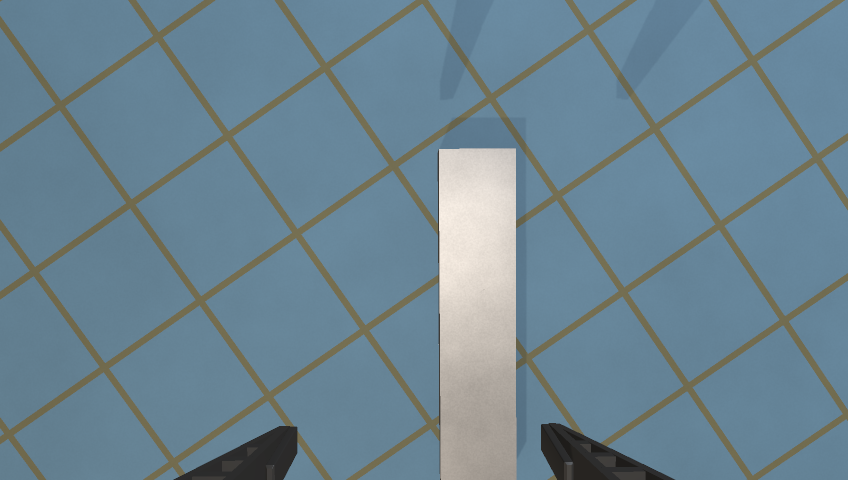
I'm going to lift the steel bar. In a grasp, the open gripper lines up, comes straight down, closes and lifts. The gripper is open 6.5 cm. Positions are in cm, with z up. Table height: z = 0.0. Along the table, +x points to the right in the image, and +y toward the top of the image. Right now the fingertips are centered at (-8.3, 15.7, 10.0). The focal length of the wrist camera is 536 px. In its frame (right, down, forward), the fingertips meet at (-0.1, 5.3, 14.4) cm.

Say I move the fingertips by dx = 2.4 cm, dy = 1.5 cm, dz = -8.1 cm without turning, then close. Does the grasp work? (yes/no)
no

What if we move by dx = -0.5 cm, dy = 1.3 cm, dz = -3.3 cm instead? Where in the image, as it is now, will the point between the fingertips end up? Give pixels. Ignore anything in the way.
(403, 357)
